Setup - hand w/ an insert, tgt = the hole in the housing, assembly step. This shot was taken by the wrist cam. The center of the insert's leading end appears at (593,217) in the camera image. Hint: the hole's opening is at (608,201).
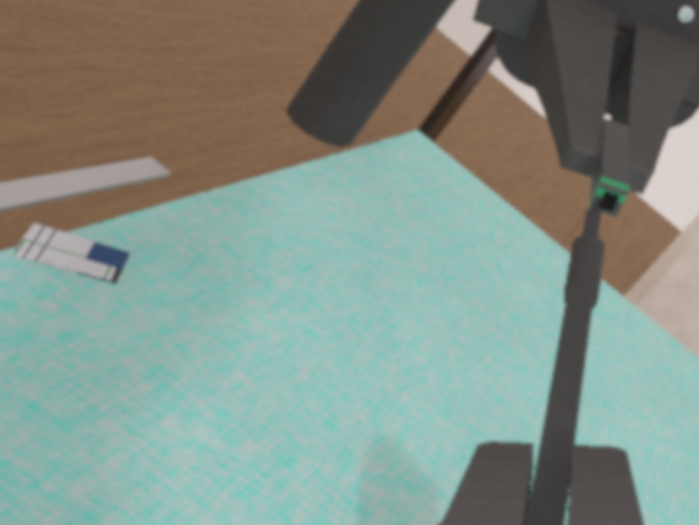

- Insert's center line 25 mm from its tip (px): (580,301)
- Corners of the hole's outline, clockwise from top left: (604,190), (620,195), (612,212), (596,207)
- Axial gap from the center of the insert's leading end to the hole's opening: 2 mm
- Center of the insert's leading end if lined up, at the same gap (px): (608,207)
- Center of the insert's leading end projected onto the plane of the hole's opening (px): (593,211)
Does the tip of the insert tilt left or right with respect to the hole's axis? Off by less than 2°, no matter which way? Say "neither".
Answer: Right
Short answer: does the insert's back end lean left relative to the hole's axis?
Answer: Yes
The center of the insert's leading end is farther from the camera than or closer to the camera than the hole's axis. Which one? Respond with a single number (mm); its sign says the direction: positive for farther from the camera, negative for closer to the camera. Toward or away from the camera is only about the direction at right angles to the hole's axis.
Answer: +3
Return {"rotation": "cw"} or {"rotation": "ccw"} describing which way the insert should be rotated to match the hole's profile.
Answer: {"rotation": "cw"}
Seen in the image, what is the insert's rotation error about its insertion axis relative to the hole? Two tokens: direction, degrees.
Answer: anticlockwise 16
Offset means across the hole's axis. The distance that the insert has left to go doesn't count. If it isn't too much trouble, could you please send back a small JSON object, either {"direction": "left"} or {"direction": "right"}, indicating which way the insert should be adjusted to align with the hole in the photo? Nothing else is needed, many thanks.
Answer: {"direction": "right"}
